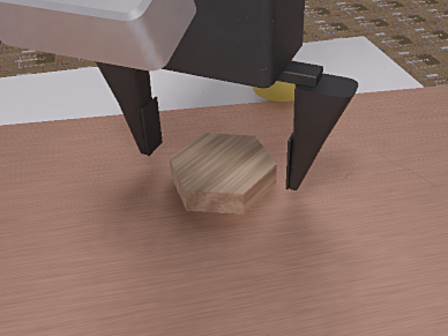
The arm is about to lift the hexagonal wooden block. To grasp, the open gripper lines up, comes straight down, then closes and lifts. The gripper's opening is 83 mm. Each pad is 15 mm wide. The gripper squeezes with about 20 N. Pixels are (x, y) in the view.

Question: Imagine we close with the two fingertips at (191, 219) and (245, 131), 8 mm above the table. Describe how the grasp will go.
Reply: It's held firmly, and lifts cleanly.
